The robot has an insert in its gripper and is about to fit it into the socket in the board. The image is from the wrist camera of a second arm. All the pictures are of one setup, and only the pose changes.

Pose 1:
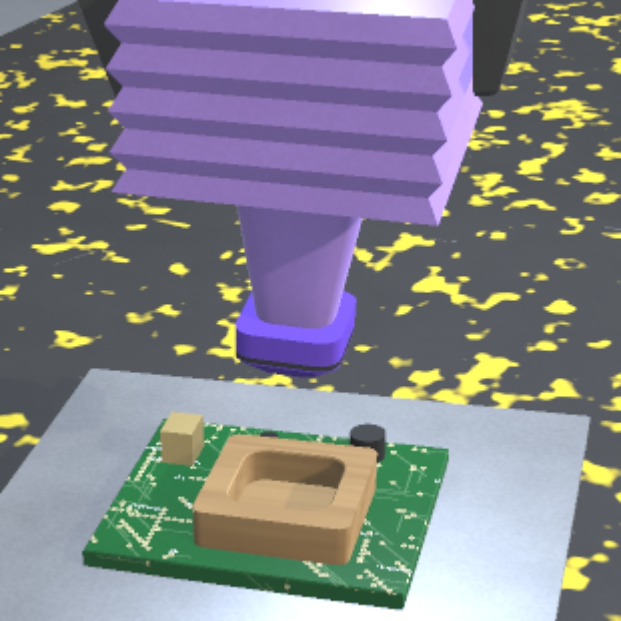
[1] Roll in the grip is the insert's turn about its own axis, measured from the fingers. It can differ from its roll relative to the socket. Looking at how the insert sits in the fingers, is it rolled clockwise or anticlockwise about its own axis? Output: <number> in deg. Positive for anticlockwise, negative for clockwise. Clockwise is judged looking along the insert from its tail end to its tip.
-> 0

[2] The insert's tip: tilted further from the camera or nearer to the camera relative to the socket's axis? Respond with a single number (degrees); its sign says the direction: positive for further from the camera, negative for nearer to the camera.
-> 4

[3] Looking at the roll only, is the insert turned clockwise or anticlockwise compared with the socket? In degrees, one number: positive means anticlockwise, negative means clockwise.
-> 0

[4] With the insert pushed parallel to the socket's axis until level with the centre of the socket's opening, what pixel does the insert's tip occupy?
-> [293, 464]

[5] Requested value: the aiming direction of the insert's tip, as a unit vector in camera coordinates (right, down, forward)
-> [0.06, 0.76, 0.65]

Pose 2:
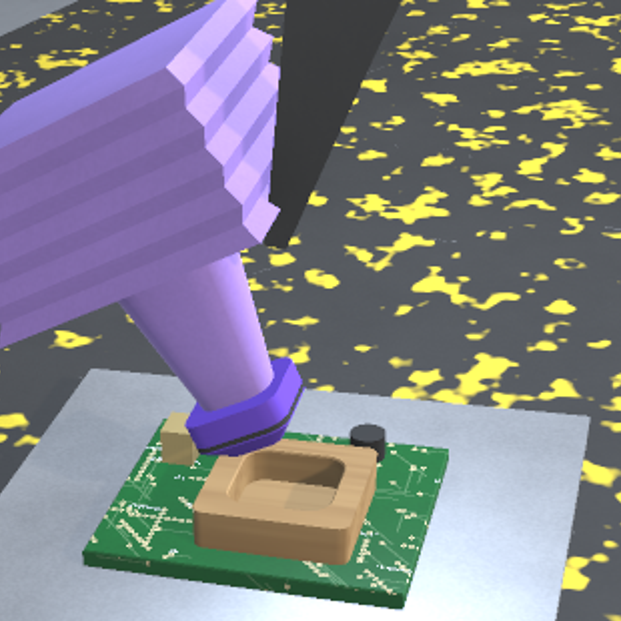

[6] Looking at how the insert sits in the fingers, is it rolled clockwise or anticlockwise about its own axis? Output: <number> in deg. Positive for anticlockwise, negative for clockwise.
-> -1

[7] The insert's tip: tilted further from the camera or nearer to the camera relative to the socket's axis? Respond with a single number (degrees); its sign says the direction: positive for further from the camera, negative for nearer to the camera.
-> -6

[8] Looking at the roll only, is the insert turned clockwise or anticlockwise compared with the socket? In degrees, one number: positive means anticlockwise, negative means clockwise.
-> 1

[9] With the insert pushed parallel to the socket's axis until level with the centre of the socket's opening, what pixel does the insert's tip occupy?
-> [261, 475]

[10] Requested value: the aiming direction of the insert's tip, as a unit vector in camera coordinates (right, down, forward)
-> [0.48, 0.79, 0.39]

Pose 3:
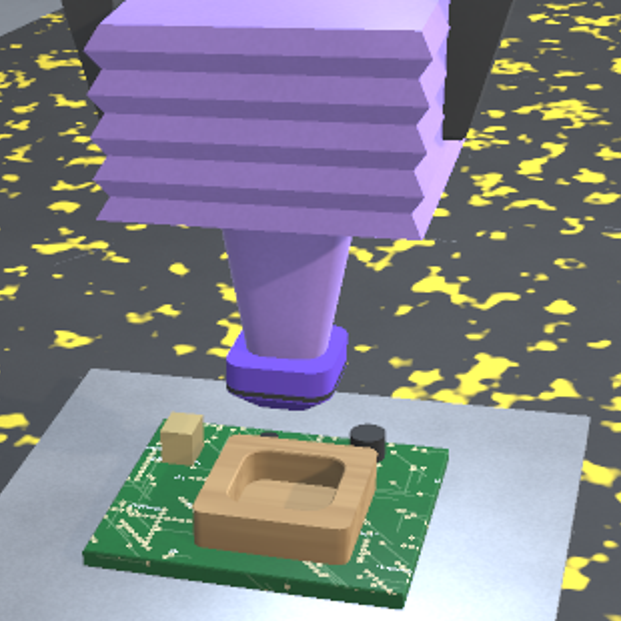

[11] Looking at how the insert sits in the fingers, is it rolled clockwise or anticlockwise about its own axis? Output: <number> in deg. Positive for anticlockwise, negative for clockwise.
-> 0

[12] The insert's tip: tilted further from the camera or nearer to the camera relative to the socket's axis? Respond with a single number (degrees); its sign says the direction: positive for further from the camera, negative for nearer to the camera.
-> 0

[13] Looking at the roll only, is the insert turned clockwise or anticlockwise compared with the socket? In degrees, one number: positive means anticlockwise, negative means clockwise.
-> 0

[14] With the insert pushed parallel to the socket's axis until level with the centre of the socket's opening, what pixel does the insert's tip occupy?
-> [286, 479]

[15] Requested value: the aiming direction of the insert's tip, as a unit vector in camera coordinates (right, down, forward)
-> [0.08, 0.81, 0.58]
